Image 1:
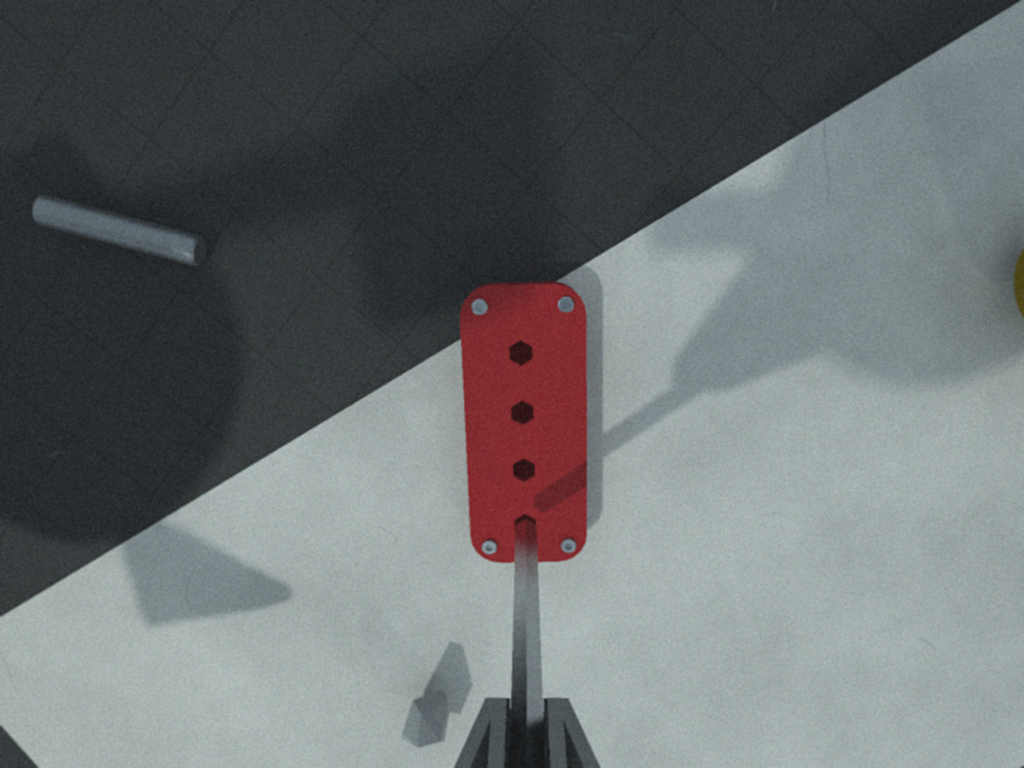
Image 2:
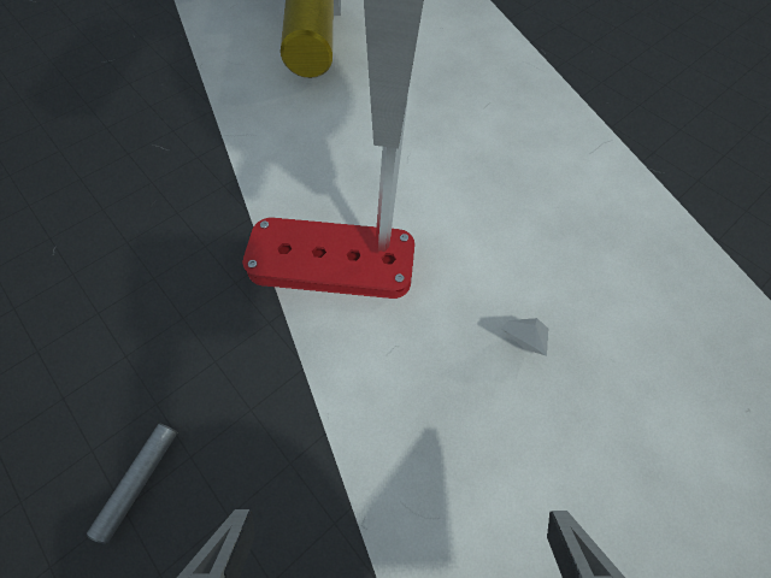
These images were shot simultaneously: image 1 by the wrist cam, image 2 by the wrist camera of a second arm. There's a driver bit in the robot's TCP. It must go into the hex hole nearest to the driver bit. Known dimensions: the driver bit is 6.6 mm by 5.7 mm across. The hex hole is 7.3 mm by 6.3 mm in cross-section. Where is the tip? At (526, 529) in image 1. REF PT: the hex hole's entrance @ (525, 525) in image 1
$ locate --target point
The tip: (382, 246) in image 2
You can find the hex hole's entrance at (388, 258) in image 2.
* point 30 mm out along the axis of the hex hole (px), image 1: (525, 578)
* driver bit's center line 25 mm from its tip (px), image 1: (526, 582)
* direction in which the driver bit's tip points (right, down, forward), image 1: [0.01, -0.29, 0.96]
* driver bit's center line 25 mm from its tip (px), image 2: (385, 212)
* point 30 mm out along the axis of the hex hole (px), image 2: (388, 219)
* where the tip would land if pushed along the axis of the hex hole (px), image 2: (382, 257)
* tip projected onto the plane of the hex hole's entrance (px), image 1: (526, 515)
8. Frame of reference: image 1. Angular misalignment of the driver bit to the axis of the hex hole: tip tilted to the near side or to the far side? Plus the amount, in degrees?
near side, 4 degrees
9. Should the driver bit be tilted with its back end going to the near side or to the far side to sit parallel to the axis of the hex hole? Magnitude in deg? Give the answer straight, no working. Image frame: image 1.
near side, 4 degrees
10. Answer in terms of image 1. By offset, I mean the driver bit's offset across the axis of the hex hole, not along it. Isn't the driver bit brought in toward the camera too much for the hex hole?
Yes
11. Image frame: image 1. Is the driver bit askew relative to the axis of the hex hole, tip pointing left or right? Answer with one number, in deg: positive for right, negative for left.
0
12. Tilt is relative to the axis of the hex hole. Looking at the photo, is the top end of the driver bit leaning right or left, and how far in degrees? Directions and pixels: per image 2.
Right, 4°
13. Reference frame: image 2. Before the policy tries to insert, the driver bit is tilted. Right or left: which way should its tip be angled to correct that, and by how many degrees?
Right, 4 degrees
